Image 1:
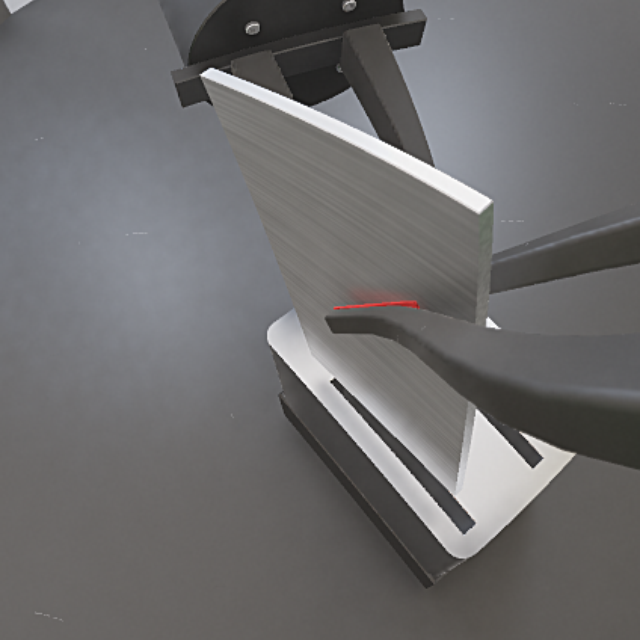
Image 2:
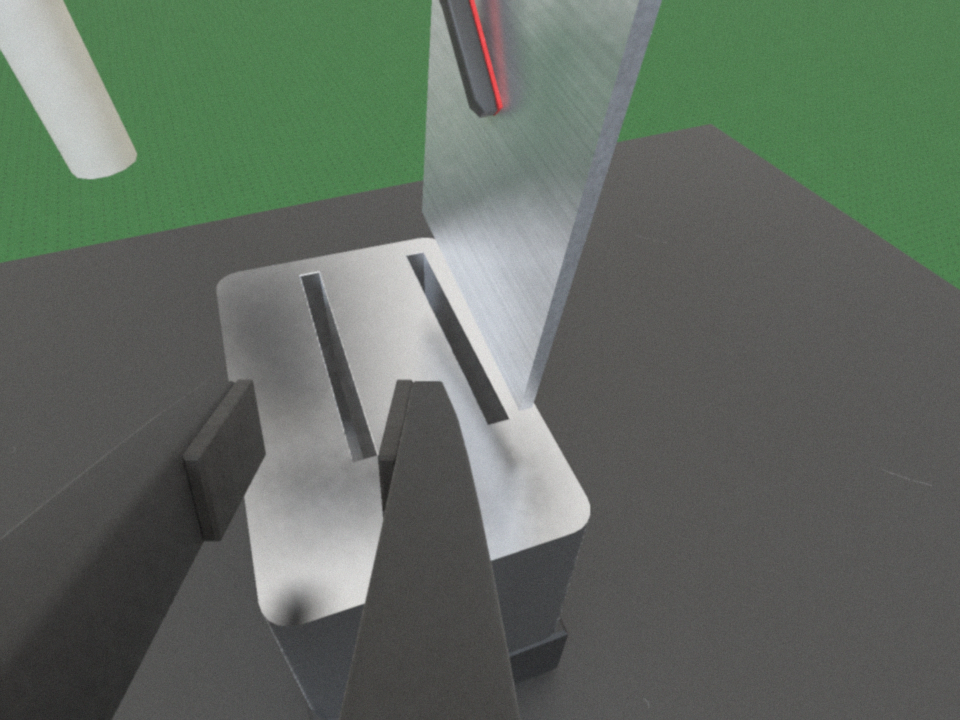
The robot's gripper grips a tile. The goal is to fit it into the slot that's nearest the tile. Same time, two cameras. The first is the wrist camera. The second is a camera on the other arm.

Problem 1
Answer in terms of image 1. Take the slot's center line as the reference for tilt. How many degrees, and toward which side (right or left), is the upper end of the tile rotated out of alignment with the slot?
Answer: 7° to the left
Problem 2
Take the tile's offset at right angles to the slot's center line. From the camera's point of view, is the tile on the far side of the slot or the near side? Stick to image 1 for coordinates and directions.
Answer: The far side
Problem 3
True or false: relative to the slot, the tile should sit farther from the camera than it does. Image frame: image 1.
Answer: False
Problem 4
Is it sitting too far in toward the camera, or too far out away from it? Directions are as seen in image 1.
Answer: Too far out away from it
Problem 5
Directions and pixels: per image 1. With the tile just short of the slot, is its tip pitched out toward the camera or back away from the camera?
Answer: Out toward the camera
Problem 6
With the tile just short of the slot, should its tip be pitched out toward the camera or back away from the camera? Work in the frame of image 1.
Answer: Back away from the camera
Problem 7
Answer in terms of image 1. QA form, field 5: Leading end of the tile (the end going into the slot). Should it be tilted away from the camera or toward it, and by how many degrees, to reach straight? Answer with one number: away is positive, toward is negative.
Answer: 4°
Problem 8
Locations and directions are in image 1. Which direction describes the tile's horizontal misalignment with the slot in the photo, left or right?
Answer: Left
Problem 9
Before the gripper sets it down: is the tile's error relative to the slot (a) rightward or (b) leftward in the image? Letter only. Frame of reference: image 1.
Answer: b
